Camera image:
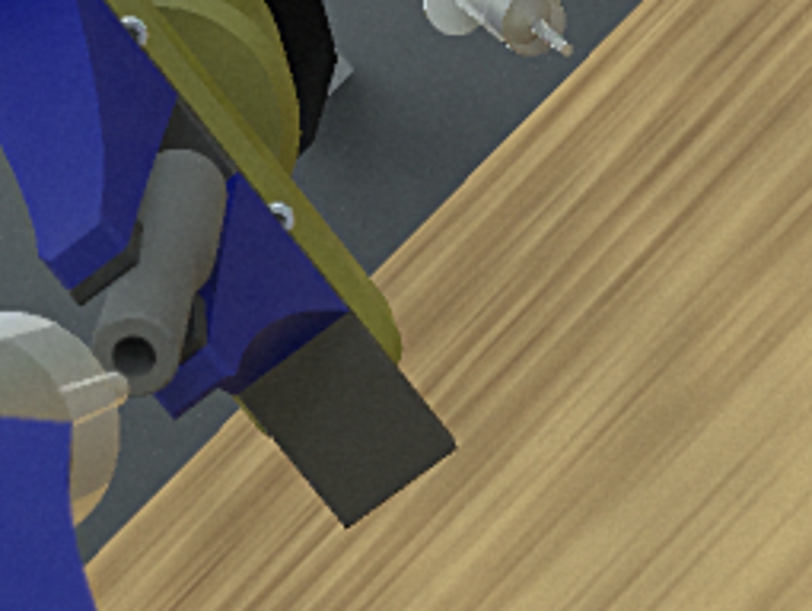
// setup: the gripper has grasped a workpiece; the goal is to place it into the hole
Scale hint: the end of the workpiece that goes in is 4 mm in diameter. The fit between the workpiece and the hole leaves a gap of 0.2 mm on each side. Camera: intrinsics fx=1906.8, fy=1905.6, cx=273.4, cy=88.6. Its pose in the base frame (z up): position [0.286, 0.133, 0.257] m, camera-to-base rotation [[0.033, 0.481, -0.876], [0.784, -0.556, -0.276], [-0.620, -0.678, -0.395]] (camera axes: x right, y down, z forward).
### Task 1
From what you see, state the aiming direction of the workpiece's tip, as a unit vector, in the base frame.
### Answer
[-0.83, -0.07, -0.56]
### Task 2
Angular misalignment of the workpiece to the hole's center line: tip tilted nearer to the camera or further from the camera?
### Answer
Further
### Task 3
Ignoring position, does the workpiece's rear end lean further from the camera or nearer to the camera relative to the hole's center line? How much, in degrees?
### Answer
11 degrees nearer
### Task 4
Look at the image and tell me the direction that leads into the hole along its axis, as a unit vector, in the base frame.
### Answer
[-0.97, -0.10, -0.24]
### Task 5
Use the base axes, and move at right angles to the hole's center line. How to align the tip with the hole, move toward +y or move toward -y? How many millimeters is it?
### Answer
1 mm +y
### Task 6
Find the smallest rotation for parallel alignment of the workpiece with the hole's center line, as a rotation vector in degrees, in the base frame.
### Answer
[-2, 20, 1]
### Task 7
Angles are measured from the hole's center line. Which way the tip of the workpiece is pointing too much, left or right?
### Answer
It points too much to the right.
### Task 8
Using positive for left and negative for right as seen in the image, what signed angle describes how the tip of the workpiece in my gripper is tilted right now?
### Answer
-17°
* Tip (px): [113, 389]
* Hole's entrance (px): [133, 356]
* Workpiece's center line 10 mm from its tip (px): [75, 403]
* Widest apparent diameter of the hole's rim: 44 px
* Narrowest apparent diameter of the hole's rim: 41 px
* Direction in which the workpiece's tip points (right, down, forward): [0.26, 0.02, 0.97]
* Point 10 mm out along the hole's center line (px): [122, 396]
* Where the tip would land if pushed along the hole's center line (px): [123, 353]
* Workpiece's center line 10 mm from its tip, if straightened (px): [99, 433]
